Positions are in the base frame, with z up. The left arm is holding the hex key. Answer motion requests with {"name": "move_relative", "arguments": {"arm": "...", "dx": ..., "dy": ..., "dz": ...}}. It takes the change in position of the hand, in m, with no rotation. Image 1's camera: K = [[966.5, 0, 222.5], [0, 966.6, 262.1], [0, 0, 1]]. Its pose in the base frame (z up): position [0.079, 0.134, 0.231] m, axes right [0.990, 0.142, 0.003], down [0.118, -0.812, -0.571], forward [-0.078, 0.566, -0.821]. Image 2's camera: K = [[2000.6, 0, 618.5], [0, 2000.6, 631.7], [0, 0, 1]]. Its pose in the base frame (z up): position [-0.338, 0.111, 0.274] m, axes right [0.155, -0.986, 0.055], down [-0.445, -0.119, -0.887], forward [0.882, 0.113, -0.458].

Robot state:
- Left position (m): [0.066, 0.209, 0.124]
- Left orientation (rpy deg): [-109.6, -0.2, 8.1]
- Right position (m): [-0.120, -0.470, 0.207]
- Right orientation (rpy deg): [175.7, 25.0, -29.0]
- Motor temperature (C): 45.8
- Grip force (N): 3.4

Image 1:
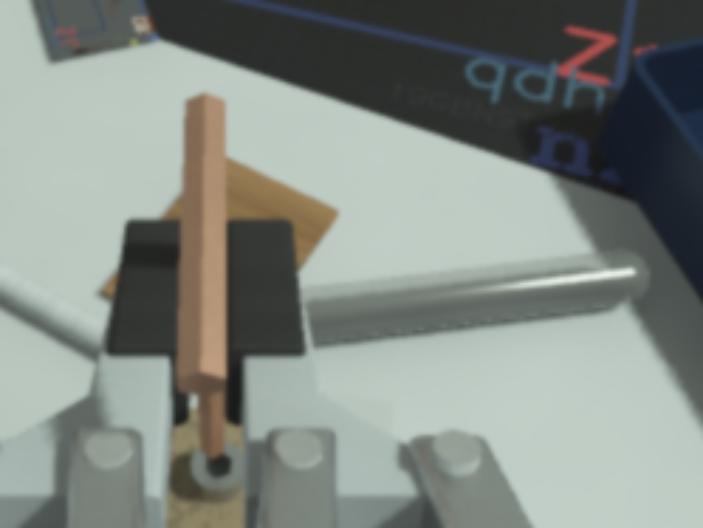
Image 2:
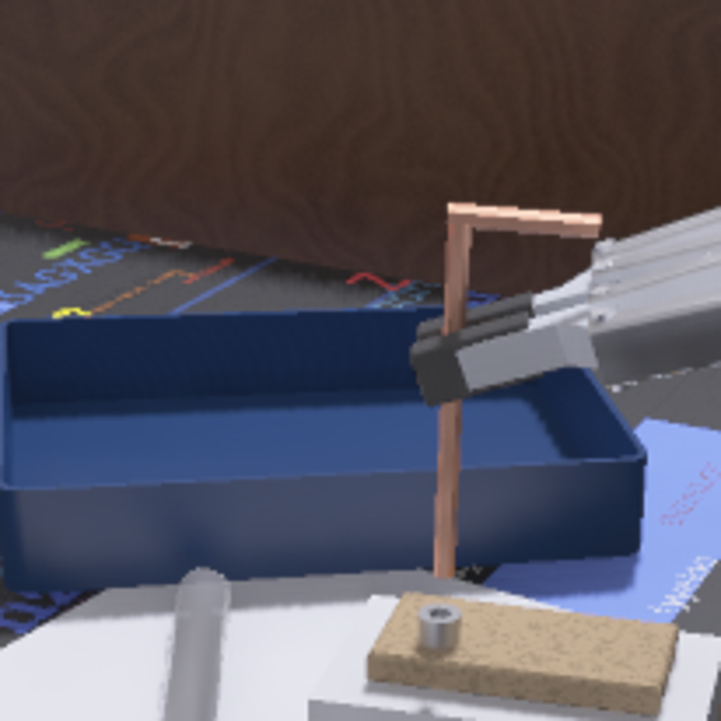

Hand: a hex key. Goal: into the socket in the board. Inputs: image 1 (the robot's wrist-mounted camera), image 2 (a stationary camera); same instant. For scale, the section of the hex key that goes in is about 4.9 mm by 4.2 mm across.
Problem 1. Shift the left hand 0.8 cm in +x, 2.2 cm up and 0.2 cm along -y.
{"name": "move_relative", "arguments": {"arm": "left", "dx": 0.008, "dy": -0.002, "dz": 0.022}}

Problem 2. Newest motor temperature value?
45.8 C
